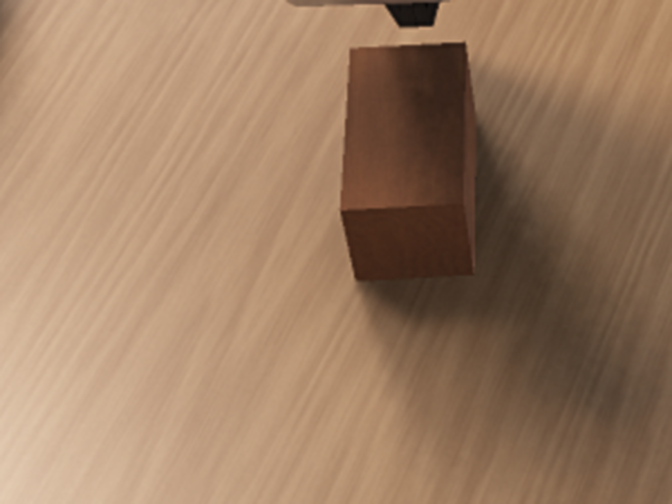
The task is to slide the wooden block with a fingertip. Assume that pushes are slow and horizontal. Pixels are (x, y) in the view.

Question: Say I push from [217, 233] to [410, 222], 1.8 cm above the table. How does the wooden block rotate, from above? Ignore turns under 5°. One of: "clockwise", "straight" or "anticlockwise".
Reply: anticlockwise
